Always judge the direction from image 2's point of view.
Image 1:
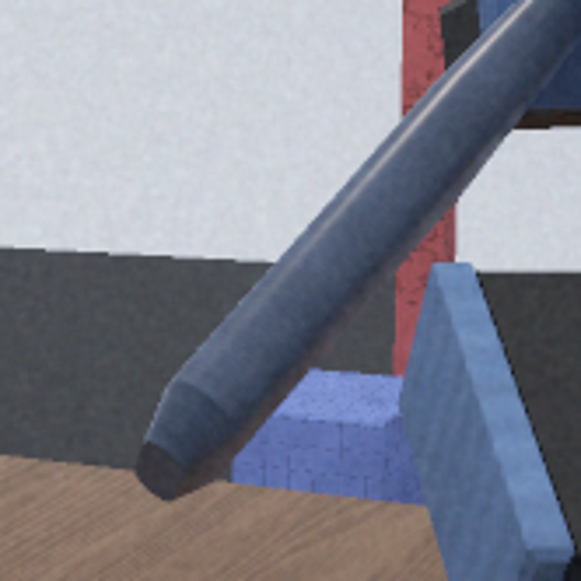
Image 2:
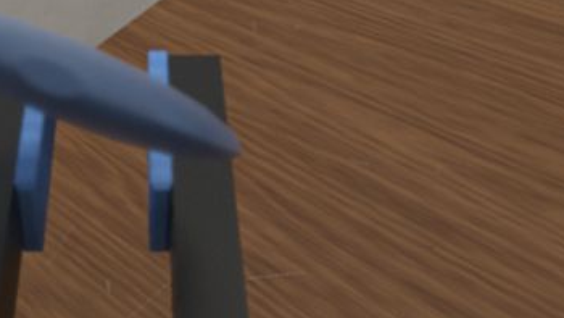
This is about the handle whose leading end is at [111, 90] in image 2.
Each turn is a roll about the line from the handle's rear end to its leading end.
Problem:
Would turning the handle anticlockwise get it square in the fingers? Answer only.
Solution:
yes
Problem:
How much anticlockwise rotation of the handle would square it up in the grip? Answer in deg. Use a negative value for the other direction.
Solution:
23
